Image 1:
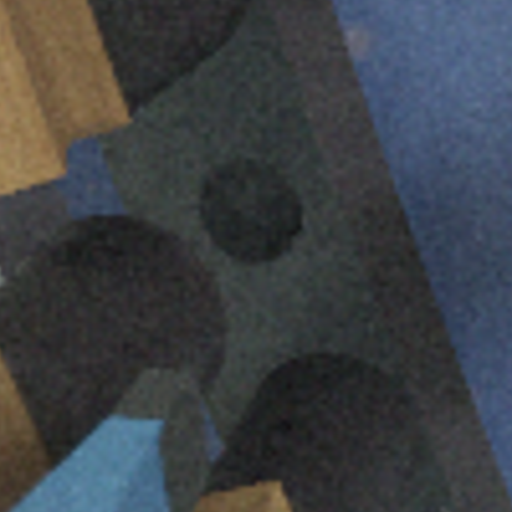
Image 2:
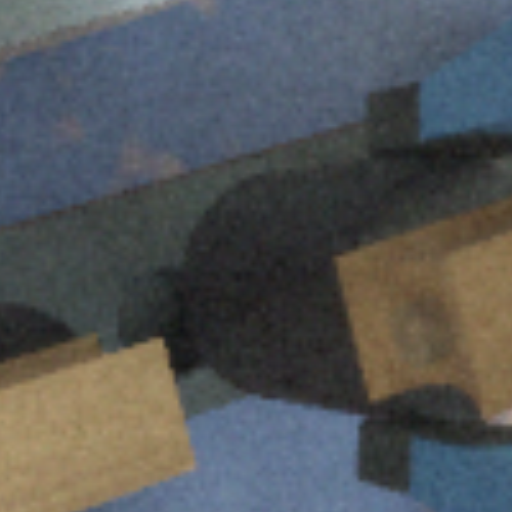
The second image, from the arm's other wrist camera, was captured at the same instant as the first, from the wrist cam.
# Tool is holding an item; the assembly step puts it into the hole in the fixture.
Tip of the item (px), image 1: (161, 273)
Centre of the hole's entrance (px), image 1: (247, 213)
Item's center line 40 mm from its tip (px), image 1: (33, 430)
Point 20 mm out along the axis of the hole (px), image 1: (200, 269)
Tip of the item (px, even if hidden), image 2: (237, 284)
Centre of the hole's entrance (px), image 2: (172, 322)
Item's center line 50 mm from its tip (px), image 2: (471, 289)
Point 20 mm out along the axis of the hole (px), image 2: (236, 325)
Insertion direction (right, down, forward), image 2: [-0.24, 0.06, 0.97]
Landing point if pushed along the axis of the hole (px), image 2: (169, 285)
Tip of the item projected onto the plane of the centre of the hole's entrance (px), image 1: (214, 215)
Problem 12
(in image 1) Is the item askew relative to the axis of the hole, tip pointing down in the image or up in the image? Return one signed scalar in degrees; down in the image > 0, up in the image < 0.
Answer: -1
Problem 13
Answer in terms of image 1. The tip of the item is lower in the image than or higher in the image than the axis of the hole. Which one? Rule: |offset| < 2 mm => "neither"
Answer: neither
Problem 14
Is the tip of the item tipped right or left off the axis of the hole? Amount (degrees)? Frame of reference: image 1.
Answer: Left, 1°
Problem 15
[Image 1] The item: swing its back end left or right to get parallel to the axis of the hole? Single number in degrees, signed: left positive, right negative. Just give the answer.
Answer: 1
